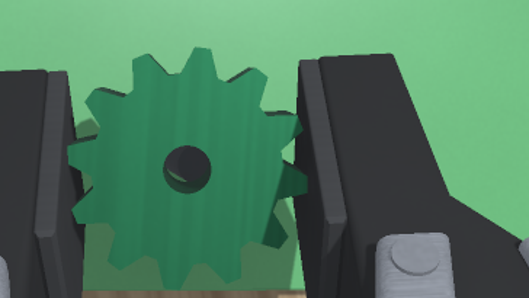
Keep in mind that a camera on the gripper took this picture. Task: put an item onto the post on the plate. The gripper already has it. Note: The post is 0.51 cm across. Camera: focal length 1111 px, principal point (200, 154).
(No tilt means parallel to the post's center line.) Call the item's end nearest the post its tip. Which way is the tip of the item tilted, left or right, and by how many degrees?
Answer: Right, 9 degrees
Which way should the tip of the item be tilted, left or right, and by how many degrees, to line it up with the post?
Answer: Left, 9 degrees
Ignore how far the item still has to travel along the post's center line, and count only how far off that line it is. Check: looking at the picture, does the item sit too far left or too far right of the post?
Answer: Too far left
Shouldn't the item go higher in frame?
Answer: No
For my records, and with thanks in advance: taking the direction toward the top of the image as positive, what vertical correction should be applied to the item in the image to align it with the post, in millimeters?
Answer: -0.8 mm
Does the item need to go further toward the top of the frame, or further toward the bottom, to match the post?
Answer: Further toward the bottom
